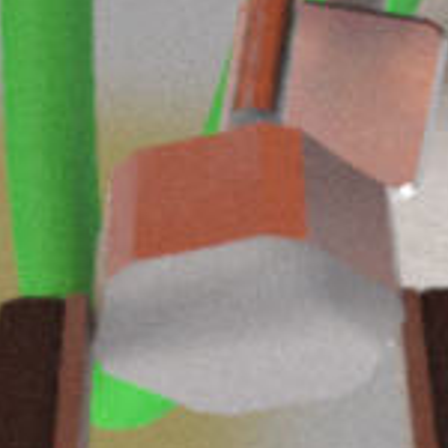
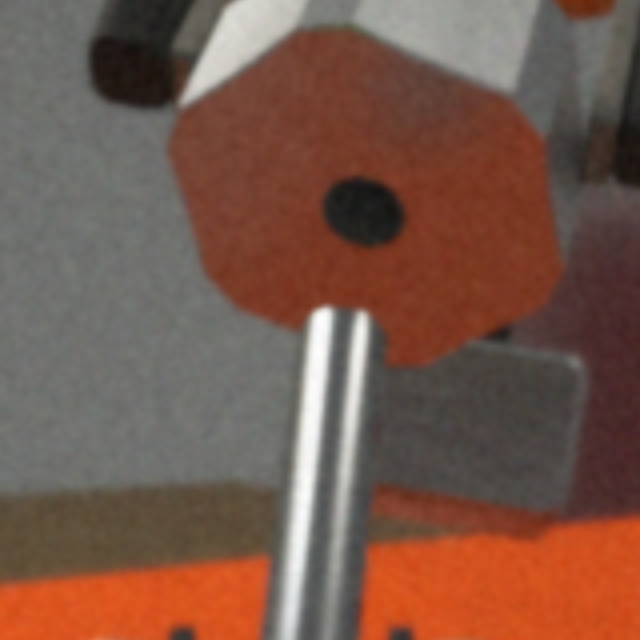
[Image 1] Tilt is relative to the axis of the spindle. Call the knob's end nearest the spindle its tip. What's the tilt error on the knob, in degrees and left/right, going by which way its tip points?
8° left

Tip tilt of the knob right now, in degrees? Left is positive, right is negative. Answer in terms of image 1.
+8°

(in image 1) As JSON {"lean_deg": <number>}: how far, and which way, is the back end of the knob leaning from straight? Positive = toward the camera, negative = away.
{"lean_deg": 4}

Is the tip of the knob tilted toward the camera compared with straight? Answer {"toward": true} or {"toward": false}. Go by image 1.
{"toward": false}

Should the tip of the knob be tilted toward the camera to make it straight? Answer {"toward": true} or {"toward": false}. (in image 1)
{"toward": true}

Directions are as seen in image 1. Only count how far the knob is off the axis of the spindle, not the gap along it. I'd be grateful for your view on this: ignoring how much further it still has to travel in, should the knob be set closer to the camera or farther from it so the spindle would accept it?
farther

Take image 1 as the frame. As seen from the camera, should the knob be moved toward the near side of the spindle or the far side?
far
